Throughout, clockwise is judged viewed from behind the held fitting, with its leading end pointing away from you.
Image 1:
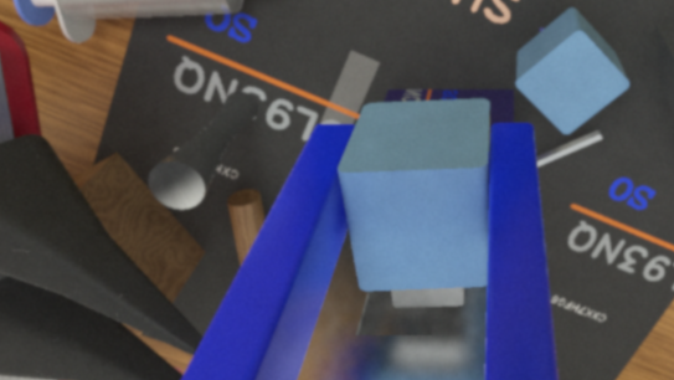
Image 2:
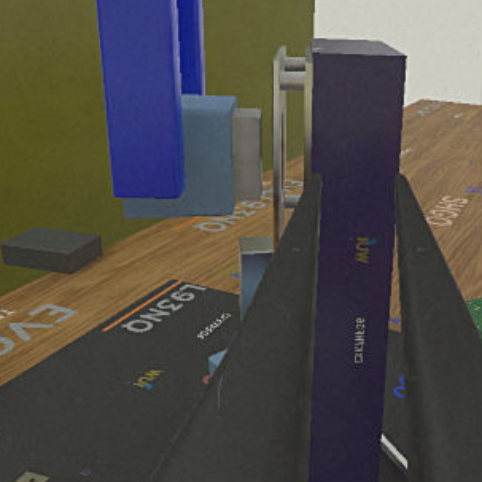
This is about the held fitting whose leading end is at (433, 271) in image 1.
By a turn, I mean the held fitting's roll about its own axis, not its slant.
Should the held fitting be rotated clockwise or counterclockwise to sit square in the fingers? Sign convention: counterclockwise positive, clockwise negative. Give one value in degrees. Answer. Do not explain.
0
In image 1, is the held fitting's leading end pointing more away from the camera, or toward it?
away
